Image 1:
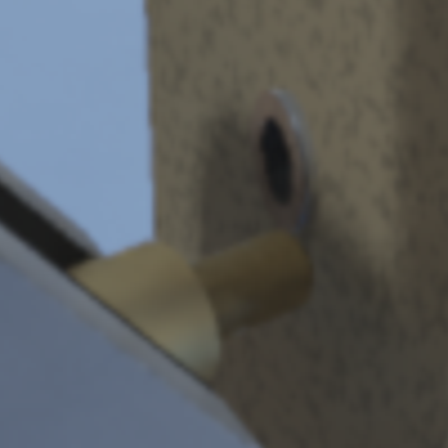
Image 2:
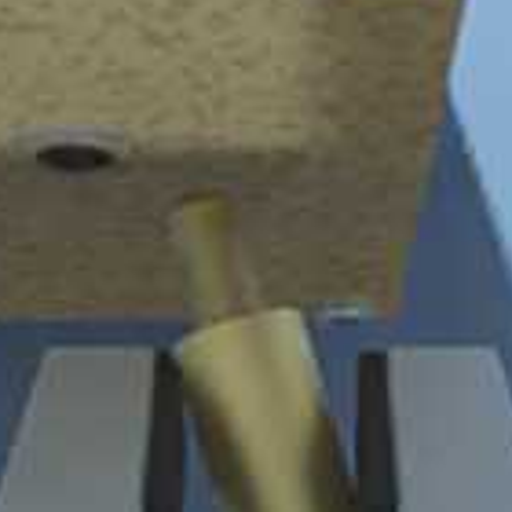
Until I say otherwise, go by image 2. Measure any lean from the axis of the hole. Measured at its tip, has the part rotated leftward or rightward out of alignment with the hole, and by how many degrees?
Leftward, 17°
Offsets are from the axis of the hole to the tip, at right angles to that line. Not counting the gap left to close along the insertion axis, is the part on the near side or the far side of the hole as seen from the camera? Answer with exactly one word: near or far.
far
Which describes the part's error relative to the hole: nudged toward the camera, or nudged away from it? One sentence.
It's nudged away from the camera.
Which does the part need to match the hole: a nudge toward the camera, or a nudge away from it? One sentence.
It needs a nudge toward the camera.
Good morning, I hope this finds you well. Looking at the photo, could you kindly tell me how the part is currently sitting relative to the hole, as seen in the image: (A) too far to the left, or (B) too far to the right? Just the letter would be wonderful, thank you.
B
